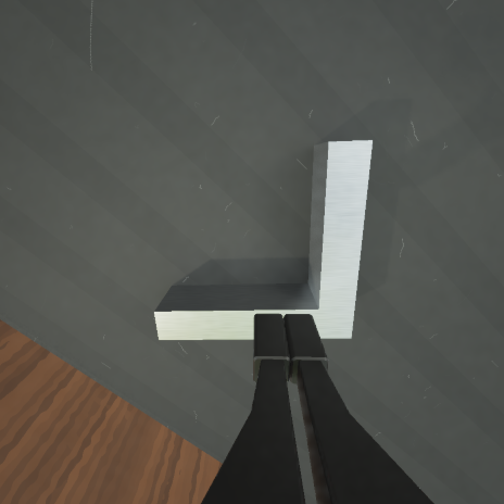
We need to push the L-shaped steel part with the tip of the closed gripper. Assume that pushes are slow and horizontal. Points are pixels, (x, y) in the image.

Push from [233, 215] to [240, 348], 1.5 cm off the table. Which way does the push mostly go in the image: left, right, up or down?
down

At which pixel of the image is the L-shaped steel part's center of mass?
[286, 275]

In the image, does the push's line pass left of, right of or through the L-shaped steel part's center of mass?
Left of it

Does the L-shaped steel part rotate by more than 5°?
Yes.
